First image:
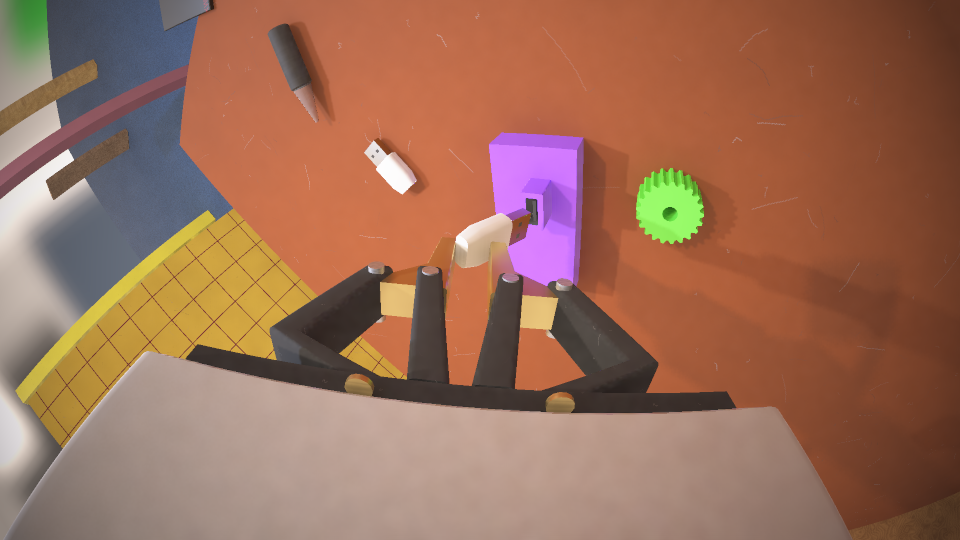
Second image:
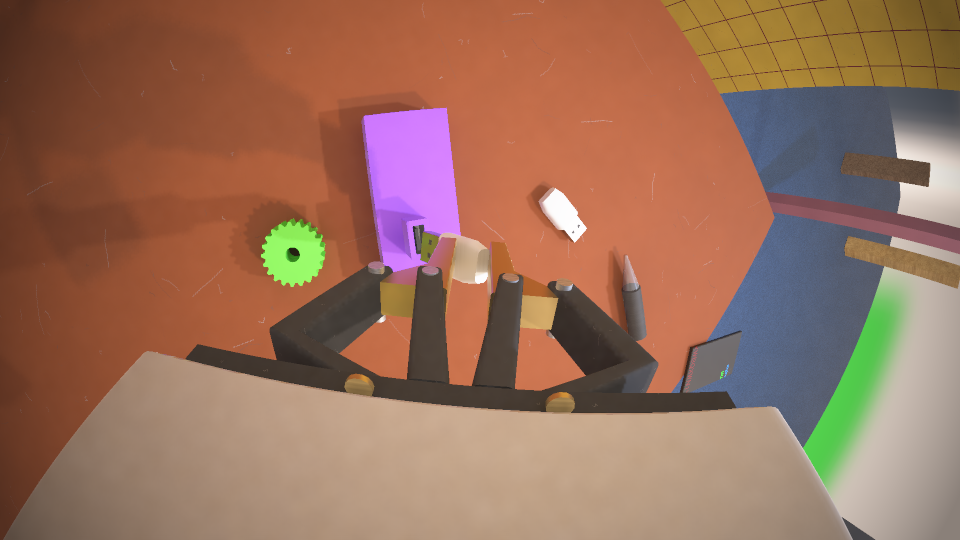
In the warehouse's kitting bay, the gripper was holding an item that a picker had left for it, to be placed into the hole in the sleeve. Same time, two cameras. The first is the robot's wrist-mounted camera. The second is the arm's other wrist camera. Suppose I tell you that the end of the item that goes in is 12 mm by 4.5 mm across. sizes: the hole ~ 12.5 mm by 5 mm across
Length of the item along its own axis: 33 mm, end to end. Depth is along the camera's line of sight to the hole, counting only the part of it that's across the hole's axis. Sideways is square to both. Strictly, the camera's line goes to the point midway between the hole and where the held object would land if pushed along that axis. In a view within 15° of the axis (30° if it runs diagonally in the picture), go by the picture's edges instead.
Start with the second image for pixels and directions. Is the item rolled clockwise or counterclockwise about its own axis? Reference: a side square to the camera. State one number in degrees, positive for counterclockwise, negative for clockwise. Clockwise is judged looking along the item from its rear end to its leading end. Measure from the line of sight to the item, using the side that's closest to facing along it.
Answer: +18

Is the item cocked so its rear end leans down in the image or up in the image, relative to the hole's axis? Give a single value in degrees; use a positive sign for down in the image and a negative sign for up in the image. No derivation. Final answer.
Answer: +5

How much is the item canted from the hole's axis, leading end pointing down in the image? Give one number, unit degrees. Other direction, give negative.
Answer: -5

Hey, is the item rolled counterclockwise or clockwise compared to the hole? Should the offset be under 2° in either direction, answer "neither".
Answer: Clockwise

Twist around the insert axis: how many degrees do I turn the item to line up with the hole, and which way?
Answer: 12°, counterclockwise

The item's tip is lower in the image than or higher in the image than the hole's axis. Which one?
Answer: Lower

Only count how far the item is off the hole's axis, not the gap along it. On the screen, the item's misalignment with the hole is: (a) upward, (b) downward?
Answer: (b) downward

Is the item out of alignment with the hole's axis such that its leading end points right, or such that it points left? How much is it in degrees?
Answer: 23° left

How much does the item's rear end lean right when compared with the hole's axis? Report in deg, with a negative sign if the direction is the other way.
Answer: +23

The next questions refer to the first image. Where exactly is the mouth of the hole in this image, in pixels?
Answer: [531, 211]

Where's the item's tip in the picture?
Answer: [524, 223]

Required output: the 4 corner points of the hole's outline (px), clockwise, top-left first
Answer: [525, 197], [537, 199], [538, 225], [526, 224]

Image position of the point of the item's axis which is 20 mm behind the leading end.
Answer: [488, 239]

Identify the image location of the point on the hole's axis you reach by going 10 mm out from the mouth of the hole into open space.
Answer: [524, 224]

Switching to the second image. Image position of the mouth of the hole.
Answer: [420, 239]

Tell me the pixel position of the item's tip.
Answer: [425, 245]

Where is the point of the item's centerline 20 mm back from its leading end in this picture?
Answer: [457, 257]

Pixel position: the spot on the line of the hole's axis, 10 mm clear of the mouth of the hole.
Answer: [425, 243]

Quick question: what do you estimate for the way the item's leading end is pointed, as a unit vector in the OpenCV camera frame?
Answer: [-0.69, -0.27, 0.68]

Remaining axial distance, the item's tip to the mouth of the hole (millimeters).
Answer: 10.6 mm

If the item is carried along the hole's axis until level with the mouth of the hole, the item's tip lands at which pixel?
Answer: [420, 241]

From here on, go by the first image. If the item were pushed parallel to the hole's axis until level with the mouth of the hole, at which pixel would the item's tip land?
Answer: [532, 210]
